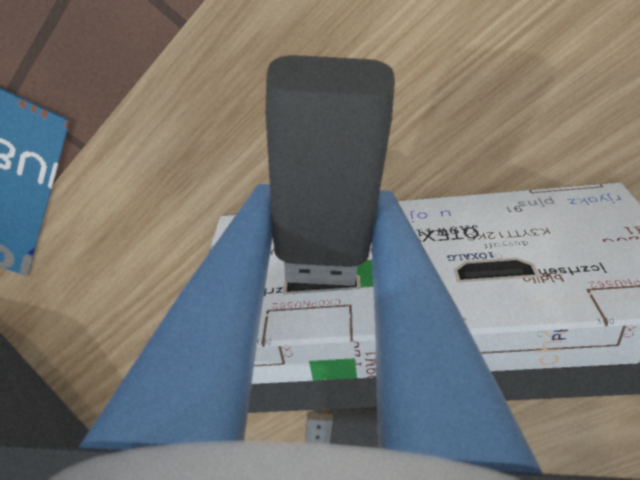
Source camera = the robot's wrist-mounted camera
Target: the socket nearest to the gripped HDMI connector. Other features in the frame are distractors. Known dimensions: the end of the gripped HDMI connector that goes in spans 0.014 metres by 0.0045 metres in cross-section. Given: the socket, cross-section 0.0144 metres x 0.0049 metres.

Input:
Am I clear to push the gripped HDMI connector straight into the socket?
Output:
Not yet. Tilt the gripped HDMI connector's back end 7° left and 14° away from the camera, pivoting on its tip. Then push it straight in.

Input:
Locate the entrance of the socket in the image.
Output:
(321, 281)

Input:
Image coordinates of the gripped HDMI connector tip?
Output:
(320, 275)

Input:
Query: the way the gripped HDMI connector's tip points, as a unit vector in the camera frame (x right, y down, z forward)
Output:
[-0.03, 0.64, 0.77]

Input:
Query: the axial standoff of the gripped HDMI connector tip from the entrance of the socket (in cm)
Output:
0.2

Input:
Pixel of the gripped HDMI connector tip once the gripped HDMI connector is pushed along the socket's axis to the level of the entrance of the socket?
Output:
(321, 281)

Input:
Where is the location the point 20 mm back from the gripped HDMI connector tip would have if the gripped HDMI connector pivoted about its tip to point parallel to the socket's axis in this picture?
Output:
(307, 191)
